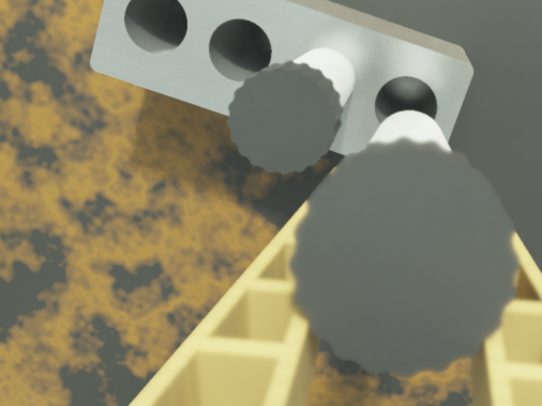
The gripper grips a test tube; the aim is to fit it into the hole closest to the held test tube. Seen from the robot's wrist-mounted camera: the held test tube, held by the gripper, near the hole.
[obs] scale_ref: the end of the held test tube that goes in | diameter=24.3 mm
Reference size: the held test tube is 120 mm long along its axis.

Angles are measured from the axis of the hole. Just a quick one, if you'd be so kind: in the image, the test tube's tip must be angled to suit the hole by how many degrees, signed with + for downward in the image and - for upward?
-10°

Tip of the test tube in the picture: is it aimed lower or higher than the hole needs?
lower

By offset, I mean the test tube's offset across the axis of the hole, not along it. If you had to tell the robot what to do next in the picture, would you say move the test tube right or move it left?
I'd say move it left.

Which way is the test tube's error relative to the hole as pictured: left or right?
Right

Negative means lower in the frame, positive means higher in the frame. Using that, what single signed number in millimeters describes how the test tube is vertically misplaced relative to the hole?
-6.5 mm
